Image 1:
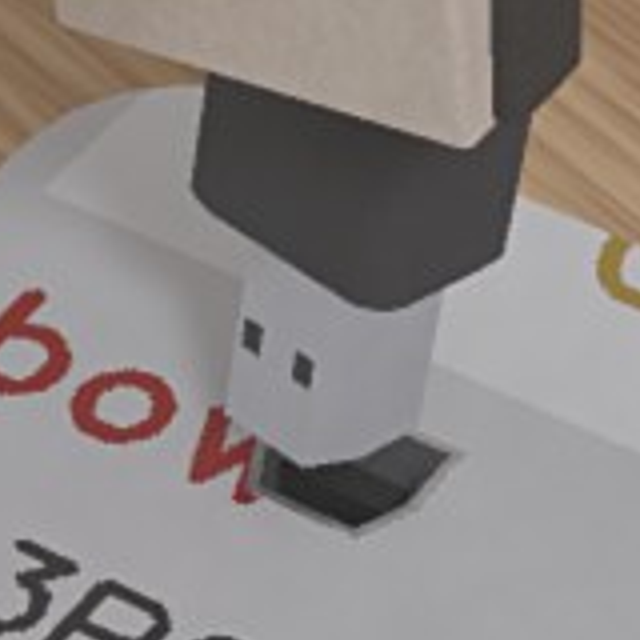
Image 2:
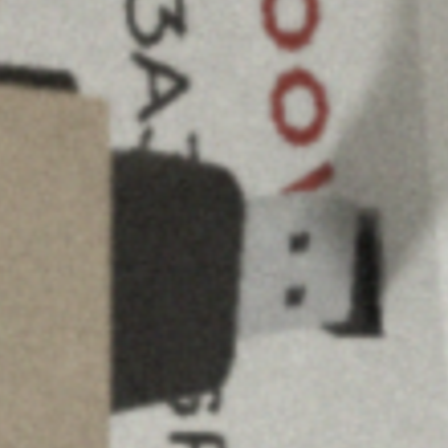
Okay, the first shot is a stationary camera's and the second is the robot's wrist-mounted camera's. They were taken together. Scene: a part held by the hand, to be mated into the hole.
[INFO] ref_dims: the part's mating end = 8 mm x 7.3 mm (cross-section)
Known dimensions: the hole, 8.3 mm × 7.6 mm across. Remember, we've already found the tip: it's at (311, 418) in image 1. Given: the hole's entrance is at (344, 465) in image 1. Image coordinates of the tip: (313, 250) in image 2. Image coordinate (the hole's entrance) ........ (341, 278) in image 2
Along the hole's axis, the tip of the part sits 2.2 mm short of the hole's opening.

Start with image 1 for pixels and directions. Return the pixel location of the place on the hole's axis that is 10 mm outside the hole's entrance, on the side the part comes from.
(357, 320)

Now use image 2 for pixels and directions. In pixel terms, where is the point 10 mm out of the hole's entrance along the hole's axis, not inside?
(220, 294)

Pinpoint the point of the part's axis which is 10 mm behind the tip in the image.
(204, 266)

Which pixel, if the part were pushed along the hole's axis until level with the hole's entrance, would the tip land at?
(338, 247)

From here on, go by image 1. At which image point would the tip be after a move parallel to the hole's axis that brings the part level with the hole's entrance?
(309, 449)

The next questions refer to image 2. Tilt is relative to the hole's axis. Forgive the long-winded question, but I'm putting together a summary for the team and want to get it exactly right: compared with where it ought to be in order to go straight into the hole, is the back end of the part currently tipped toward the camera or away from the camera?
Toward

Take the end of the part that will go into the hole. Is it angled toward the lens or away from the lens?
Away from the lens

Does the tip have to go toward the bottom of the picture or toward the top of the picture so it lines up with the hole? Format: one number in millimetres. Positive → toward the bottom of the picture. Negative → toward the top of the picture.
2

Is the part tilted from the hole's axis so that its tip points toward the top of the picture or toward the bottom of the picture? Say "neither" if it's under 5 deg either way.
neither

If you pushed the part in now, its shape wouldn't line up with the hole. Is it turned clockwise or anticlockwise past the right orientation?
It's turned clockwise past it.

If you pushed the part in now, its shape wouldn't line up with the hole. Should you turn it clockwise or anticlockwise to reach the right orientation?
Turn it anticlockwise.

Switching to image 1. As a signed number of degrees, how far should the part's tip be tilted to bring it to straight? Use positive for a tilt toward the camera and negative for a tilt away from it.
-7°

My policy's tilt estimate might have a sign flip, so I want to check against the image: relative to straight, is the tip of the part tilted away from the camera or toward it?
The tip is tilted toward the camera.

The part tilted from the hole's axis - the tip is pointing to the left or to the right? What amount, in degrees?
4 deg left
